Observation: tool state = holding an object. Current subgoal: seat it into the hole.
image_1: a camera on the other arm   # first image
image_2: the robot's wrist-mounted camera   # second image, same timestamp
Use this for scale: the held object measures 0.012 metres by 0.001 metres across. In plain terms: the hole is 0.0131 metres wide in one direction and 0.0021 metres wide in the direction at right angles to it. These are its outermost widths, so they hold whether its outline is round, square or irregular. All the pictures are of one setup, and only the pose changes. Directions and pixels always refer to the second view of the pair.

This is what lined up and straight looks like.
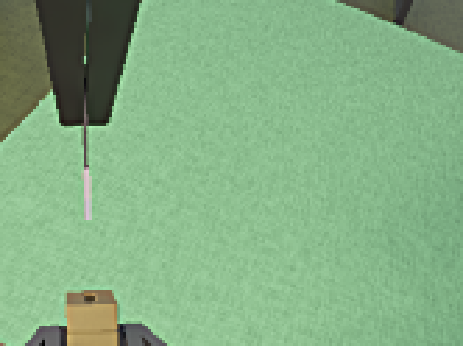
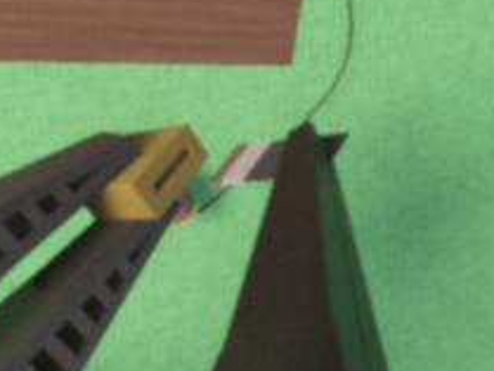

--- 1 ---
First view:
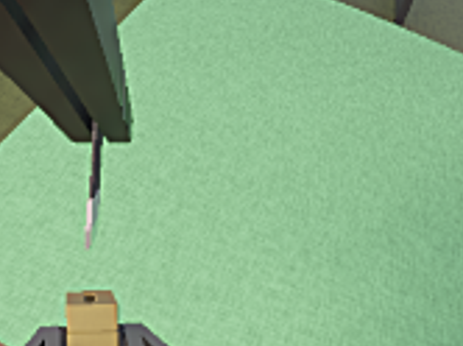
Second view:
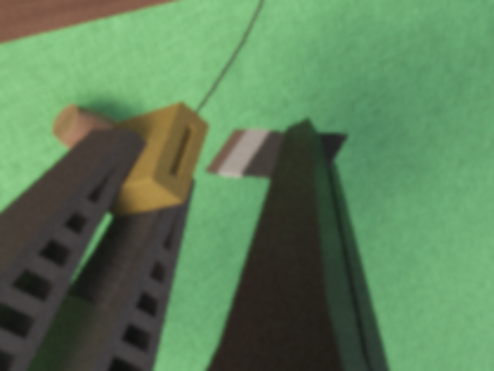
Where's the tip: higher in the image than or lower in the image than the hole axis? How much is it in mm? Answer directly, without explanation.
lower, 2 mm
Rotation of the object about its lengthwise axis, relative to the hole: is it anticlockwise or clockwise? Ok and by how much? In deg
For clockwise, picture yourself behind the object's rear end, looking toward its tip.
clockwise, 10°
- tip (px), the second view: (221, 150)

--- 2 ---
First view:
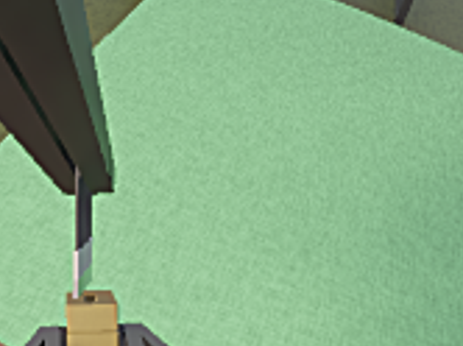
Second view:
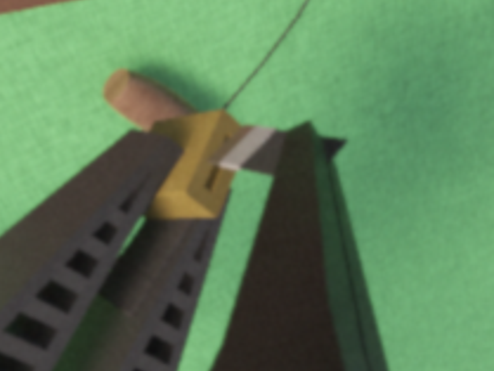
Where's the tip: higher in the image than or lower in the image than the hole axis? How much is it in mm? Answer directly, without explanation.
higher, 4 mm
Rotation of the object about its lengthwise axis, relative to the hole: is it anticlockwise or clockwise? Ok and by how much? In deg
clockwise, 16°
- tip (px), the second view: (227, 143)
